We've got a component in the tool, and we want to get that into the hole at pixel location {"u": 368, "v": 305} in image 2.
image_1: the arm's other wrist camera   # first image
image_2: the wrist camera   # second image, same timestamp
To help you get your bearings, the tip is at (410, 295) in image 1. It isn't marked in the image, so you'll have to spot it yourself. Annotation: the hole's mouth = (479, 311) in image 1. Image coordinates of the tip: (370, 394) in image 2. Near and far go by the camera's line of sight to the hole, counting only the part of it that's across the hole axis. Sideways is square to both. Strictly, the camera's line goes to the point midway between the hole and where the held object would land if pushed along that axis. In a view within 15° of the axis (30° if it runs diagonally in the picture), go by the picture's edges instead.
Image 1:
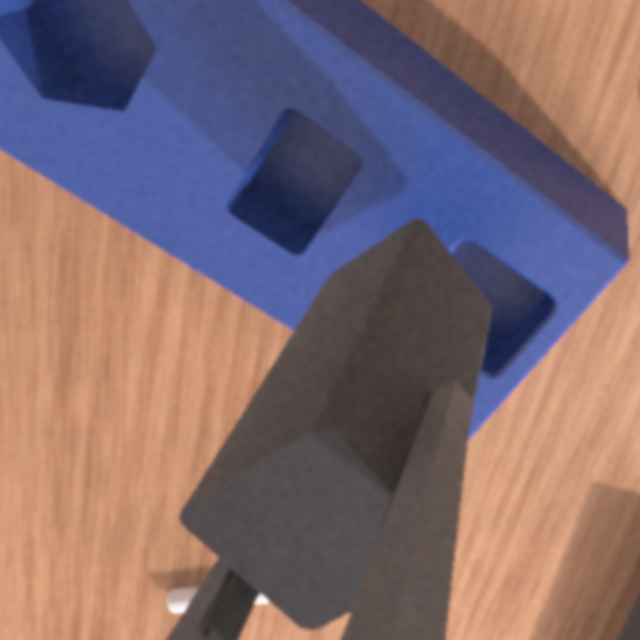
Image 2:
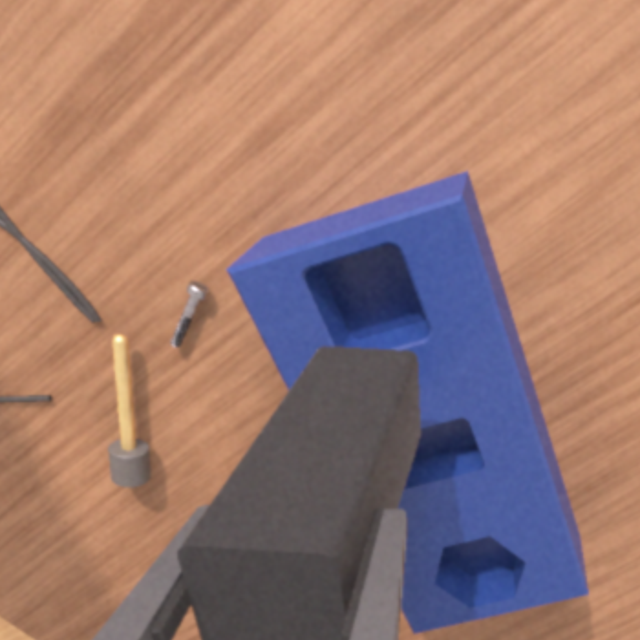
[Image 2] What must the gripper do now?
Swing the component's back end 3 degrees to the right and 2 degrees toward the viewer, pivoting on its tip. Turn it 19 degrees anticlockwise, as seen from its back end. Move the component 11.0 mm to the left and 17.5 mm toward the viewer. Then slide it straight in.
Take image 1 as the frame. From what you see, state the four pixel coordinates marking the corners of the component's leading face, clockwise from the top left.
(321, 279), (420, 214), (496, 311), (401, 370)
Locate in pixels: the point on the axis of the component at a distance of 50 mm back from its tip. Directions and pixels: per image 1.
(371, 395)
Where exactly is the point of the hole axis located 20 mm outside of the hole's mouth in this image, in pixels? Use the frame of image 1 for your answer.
(470, 346)
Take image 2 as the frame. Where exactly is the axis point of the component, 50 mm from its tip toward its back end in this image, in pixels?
(327, 485)
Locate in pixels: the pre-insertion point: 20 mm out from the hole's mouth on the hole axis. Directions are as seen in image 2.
(357, 328)
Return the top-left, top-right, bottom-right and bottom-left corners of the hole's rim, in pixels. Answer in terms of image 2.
(299, 272), (396, 242), (432, 337), (341, 364)
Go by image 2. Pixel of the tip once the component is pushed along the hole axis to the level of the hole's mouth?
(380, 365)
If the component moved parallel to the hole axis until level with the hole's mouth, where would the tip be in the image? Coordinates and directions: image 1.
(426, 259)
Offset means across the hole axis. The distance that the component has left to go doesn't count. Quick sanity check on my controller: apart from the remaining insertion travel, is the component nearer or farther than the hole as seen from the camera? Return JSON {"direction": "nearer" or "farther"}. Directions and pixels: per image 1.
{"direction": "nearer"}
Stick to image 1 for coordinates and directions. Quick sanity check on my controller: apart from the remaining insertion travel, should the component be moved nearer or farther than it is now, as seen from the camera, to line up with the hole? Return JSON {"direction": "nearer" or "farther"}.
{"direction": "farther"}
